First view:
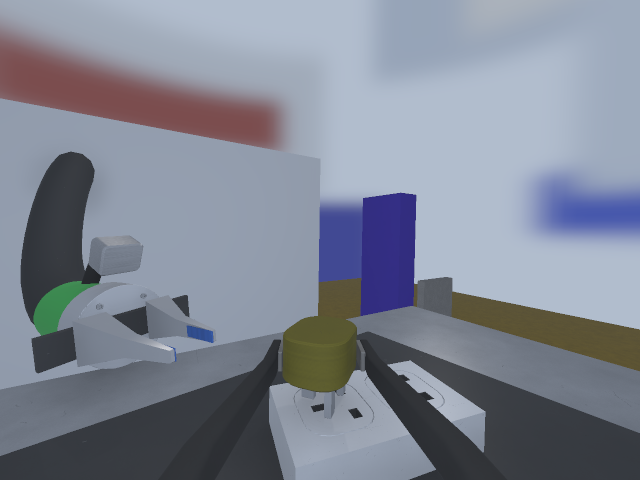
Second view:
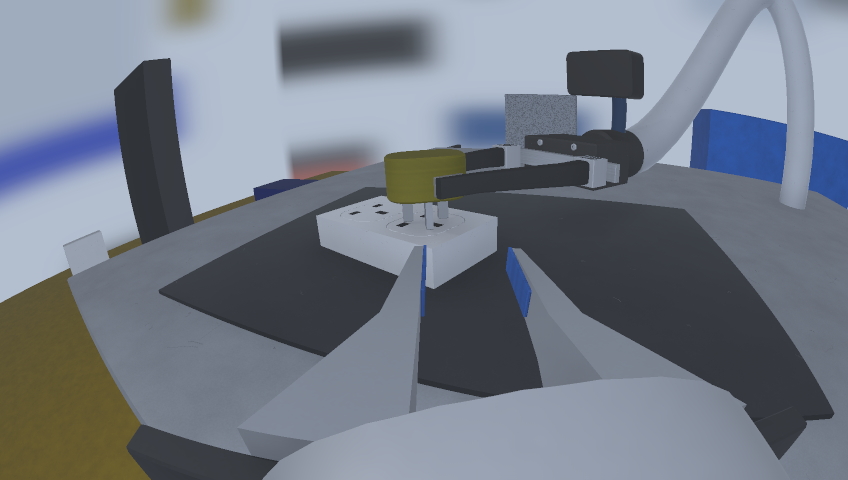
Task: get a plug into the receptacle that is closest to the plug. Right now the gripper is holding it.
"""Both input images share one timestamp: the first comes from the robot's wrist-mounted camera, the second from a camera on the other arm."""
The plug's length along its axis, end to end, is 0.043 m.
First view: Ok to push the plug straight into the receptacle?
Not yet. Turn the plug 41° counterclockwise, as seen from its upper end. Move the plug 7.0 mm right and 2.2 mm towards the camera. Then guide it straight in.
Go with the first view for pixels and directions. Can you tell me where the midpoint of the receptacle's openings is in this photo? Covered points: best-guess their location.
(332, 404)
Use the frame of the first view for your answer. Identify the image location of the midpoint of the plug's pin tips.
(320, 399)
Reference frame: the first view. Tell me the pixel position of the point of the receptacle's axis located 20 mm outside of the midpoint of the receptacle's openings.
(332, 371)
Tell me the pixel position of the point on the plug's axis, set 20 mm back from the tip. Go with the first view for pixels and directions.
(320, 366)
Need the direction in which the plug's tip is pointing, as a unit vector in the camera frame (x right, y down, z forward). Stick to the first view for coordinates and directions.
[-0.02, 1.00, 0.03]
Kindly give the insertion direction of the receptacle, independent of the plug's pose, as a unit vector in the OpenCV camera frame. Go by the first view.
[-0.02, 1.00, 0.03]
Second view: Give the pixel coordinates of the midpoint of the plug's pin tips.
(427, 223)
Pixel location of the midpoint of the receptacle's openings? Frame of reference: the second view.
(426, 222)
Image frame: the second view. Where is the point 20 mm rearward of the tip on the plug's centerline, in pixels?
(426, 191)
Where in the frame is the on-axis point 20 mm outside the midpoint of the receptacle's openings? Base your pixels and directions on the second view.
(424, 191)
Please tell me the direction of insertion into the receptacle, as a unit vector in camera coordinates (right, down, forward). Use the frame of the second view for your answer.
[0.05, 0.93, 0.37]
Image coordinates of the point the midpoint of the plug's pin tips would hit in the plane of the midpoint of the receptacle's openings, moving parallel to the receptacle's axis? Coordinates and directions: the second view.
(427, 226)
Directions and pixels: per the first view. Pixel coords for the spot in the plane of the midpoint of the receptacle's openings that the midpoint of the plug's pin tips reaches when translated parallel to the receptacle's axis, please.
(320, 401)
